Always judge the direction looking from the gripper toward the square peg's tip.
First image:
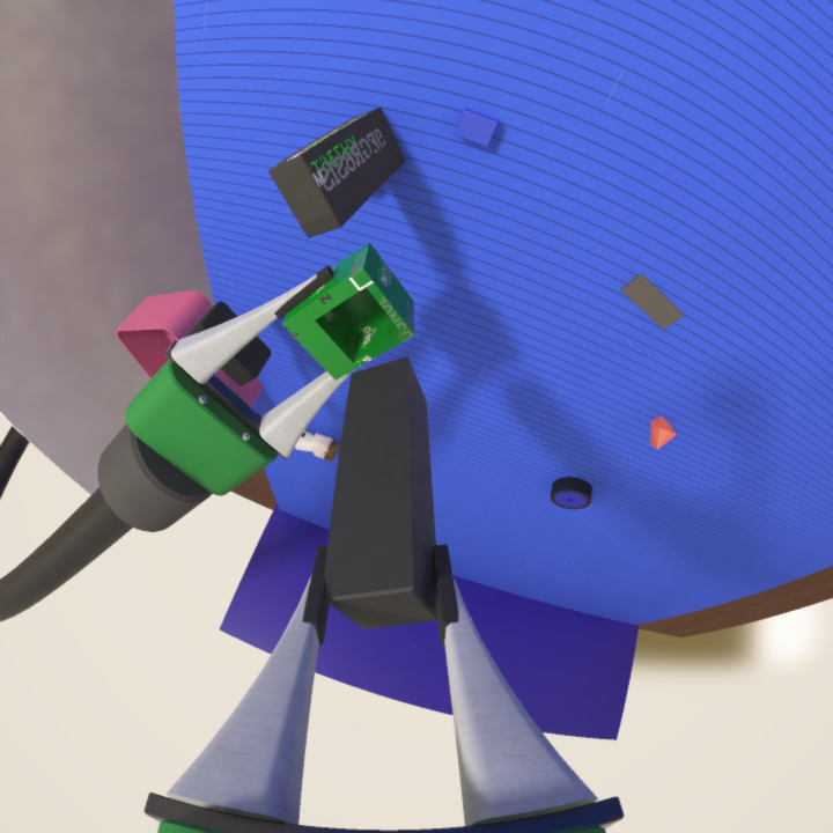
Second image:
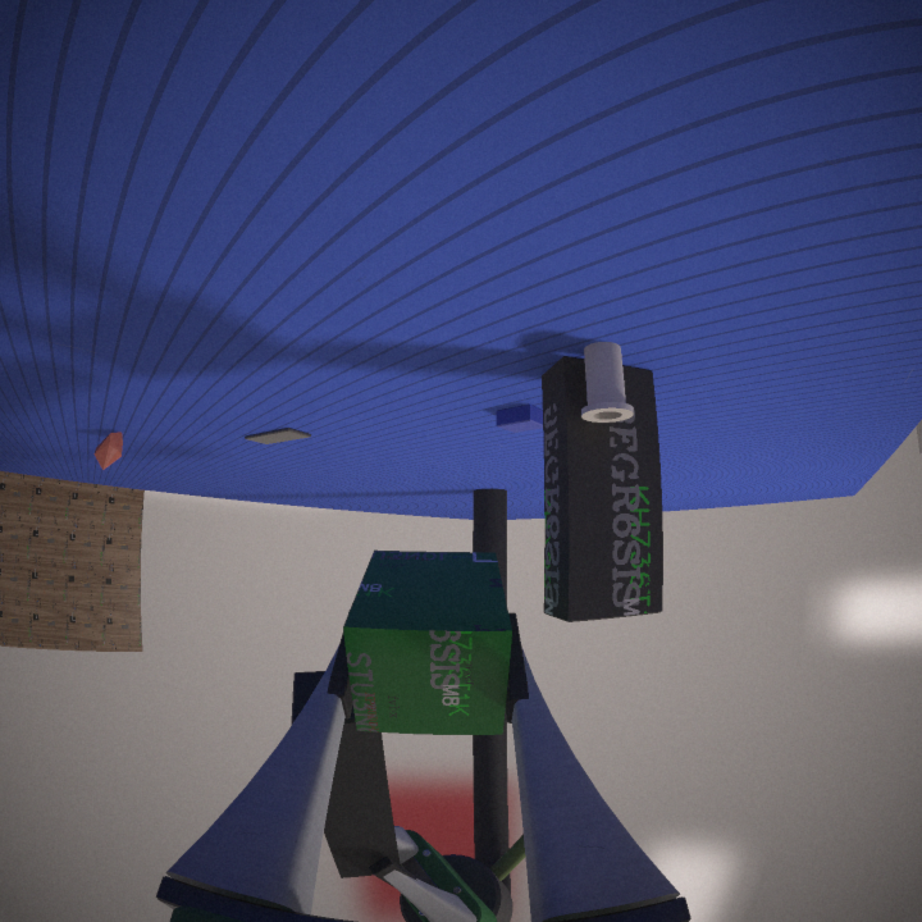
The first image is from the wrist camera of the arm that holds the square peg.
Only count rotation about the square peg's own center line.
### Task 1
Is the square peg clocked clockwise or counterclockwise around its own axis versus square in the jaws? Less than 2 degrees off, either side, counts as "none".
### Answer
Counterclockwise
